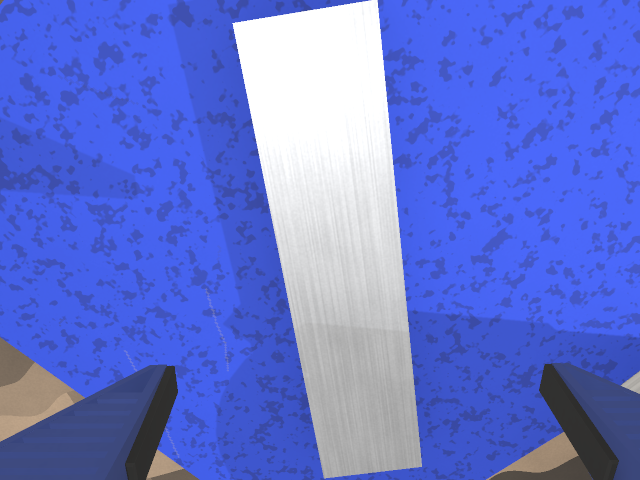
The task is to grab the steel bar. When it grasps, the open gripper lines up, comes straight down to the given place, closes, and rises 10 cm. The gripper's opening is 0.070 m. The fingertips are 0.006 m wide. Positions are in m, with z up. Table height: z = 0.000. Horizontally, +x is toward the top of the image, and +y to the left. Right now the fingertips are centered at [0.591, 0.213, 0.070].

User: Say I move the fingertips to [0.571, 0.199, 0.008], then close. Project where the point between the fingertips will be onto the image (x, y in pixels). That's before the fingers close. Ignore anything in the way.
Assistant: [385, 302]

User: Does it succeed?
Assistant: Yes.
